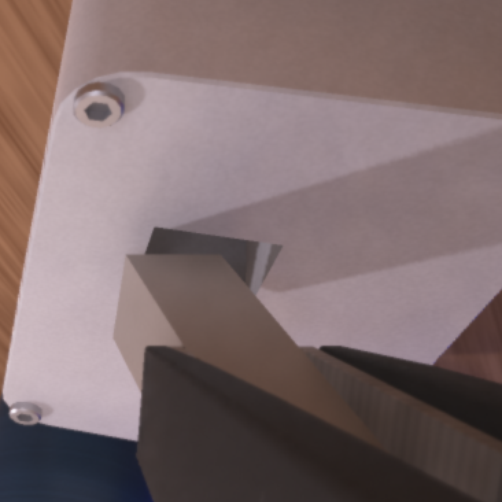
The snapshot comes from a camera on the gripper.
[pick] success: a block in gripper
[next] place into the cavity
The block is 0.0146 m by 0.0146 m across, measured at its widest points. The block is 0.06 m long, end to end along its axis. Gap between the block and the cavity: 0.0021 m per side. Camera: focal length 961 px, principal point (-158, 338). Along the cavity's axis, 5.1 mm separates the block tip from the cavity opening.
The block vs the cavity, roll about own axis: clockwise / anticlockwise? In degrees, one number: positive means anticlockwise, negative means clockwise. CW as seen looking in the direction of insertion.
1
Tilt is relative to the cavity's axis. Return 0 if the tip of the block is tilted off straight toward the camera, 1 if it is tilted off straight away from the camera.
1
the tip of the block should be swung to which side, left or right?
right
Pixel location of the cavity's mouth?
(201, 272)
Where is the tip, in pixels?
(164, 296)
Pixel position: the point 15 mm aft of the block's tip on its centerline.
(195, 342)
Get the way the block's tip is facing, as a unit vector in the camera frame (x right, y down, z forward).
[0.00, -0.48, 0.88]
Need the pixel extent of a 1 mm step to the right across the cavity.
6.7
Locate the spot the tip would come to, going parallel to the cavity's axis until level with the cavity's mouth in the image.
(166, 270)
